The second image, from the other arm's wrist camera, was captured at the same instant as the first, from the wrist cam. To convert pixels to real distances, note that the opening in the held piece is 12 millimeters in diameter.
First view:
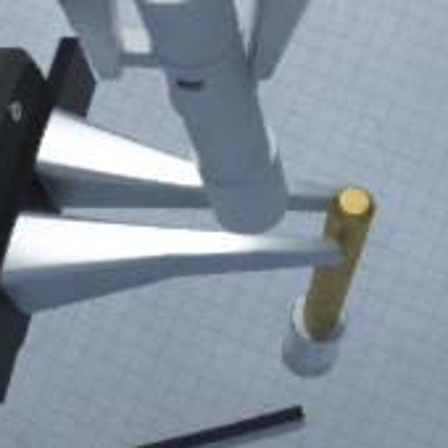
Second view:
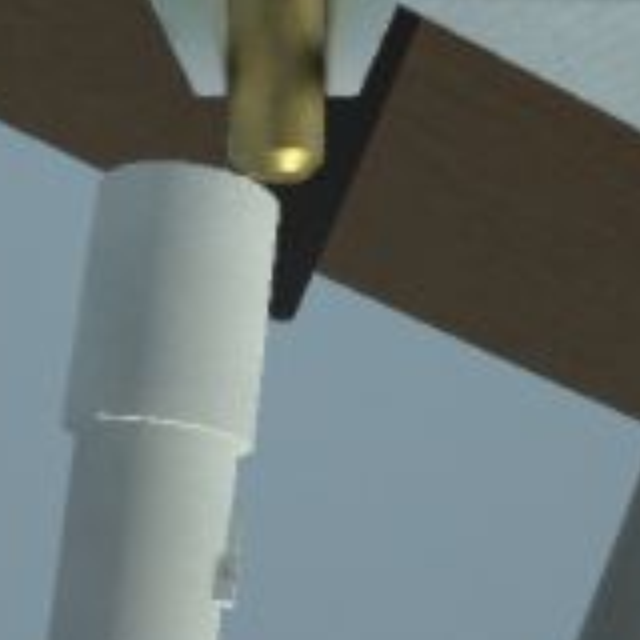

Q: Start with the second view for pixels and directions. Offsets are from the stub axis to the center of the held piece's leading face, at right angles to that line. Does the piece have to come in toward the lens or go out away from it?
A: out
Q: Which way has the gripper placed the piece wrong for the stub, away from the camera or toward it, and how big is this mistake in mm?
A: Toward the camera, 23.8 mm.
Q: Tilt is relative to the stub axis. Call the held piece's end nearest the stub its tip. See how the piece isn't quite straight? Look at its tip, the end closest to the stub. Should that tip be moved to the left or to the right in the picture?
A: Left
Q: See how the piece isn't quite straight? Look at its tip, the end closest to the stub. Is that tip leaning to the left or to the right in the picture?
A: Right
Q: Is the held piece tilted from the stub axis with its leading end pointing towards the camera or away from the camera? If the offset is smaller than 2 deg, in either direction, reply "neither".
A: Away
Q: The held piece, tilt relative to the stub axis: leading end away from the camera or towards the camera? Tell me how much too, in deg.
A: Away, 10 deg
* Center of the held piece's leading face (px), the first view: [250, 201]
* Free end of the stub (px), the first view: [354, 200]
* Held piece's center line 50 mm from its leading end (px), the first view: [210, 78]
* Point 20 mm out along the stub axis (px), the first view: [367, 154]
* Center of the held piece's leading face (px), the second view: [188, 196]
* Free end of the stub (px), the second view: [276, 176]
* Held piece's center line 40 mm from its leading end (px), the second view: [135, 611]
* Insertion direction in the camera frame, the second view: [0.00, -0.97, 0.25]
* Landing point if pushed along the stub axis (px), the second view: [189, 126]
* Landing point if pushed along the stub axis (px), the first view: [248, 216]
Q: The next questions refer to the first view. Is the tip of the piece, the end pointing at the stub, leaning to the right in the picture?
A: Yes
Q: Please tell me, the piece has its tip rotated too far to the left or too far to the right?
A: Too far to the right.
